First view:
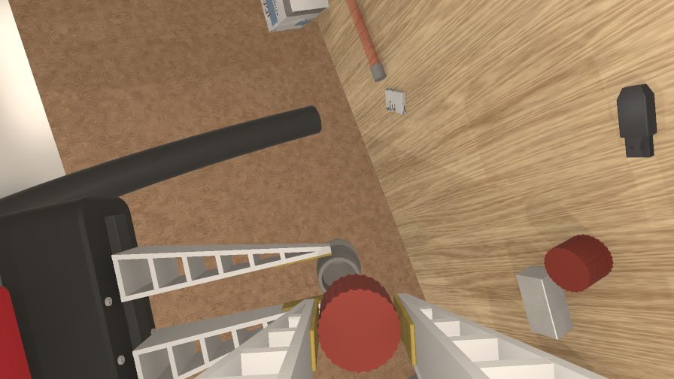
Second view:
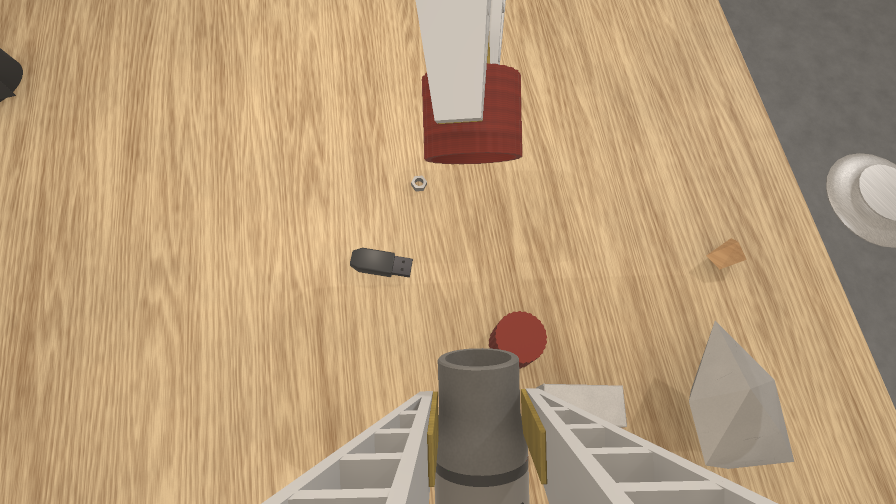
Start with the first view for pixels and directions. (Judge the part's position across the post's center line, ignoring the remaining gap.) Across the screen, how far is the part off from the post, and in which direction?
6.5 mm to the right

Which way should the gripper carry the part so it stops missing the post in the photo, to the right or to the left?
It should carry it to the left.

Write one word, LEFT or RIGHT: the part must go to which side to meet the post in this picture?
LEFT

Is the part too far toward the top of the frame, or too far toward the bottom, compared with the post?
Too far toward the top
